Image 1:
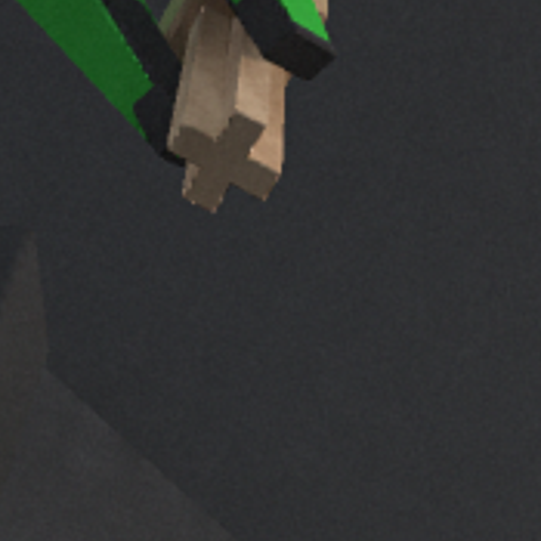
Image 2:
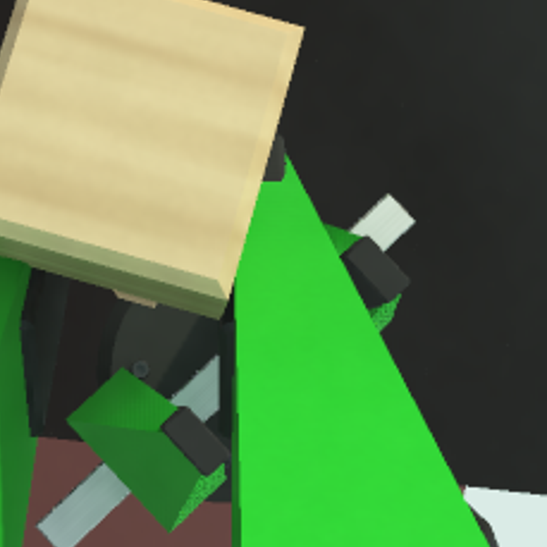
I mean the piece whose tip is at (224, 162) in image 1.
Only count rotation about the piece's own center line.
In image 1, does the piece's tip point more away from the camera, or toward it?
Toward
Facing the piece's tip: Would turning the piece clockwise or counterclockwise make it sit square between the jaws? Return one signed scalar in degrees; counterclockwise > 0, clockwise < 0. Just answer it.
-15
